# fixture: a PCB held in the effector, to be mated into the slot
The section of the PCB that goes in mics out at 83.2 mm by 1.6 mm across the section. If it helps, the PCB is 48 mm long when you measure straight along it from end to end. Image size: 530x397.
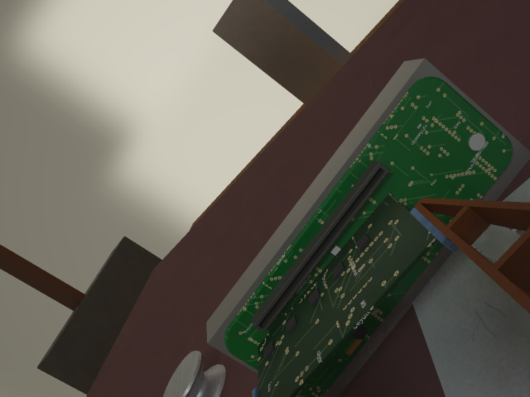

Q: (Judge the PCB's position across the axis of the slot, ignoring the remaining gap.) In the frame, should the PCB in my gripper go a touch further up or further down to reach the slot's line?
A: up
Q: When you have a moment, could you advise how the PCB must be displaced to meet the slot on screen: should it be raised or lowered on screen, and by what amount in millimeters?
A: Raised, 6 mm
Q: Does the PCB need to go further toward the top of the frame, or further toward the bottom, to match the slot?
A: Further toward the top
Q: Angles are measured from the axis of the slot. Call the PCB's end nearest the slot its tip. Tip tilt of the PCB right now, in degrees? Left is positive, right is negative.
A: -7°
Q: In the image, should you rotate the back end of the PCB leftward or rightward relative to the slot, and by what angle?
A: Rightward, 7°
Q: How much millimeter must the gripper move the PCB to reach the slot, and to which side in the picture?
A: 2 mm to the right
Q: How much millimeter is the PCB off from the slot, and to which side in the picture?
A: 2 mm to the left
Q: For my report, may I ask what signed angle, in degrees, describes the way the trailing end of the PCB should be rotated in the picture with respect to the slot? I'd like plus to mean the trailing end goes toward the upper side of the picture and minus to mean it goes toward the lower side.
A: +3°
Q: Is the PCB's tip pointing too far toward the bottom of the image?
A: No
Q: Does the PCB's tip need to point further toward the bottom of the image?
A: Yes
